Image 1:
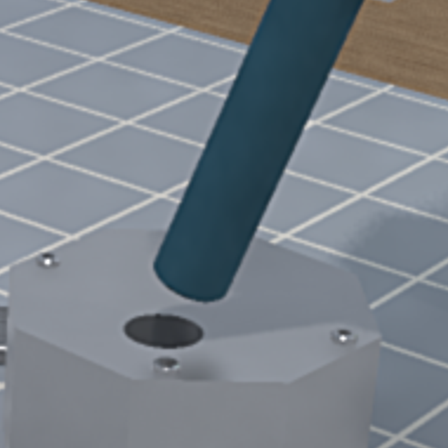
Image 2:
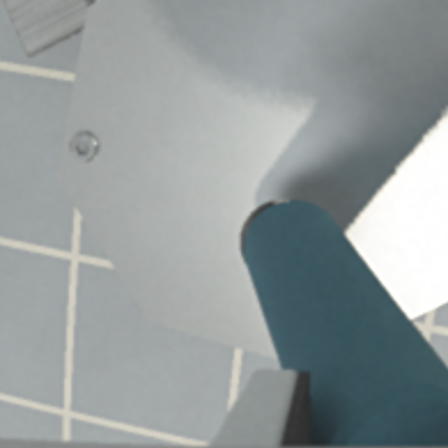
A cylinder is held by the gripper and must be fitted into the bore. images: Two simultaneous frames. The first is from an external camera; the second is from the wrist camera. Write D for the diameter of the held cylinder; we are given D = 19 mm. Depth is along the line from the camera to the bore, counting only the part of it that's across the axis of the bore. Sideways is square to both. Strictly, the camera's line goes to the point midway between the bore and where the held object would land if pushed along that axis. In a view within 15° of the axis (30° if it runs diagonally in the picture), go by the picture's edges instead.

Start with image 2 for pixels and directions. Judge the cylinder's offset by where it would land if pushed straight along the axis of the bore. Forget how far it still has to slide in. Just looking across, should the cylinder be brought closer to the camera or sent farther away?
farther away

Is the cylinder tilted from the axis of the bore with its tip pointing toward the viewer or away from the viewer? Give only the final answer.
away

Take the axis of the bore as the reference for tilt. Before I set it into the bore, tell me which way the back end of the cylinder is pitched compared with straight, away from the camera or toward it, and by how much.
Toward the camera by 11.4°

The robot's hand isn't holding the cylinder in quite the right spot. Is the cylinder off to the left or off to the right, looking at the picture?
It's off to the right.

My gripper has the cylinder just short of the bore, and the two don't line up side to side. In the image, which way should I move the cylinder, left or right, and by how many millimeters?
Left, 1 mm

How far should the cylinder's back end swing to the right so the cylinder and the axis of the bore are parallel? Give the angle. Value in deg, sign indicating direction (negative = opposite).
-14.1
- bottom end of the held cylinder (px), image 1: [188, 281]
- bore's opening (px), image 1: [163, 331]
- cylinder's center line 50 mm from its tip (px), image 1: [269, 103]
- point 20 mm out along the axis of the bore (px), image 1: [169, 254]
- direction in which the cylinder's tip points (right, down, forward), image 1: [-0.33, 0.78, 0.53]
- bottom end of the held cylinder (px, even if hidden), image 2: [292, 247]
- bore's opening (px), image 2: [285, 245]
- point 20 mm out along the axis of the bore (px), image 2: [266, 277]
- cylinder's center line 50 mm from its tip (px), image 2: [340, 337]
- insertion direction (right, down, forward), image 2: [0.04, -0.29, 0.96]
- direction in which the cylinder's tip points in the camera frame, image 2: [-0.27, -0.25, 0.93]
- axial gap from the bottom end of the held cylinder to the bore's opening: 13 mm
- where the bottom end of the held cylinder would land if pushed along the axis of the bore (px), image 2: [303, 228]
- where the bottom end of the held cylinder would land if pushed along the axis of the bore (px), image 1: [184, 329]

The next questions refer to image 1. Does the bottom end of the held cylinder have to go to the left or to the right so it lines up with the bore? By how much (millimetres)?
left, 5 mm

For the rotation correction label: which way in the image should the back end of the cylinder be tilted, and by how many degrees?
Left, 17.4°

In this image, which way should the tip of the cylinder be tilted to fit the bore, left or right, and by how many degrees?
Right, 17.4 degrees
